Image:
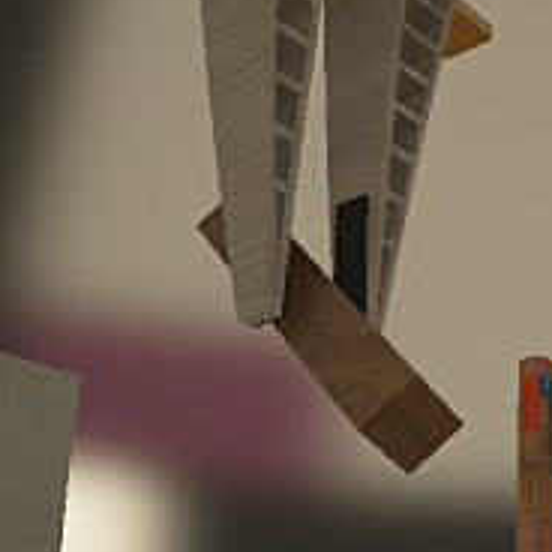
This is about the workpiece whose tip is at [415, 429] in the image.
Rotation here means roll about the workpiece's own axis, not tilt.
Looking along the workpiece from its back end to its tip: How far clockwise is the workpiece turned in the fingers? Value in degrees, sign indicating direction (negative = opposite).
-17
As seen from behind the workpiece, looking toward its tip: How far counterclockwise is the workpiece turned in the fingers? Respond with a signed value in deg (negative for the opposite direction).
17
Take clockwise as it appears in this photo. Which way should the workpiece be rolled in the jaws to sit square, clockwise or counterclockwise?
counterclockwise
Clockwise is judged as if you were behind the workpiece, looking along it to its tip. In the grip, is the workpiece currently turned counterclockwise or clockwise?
counterclockwise
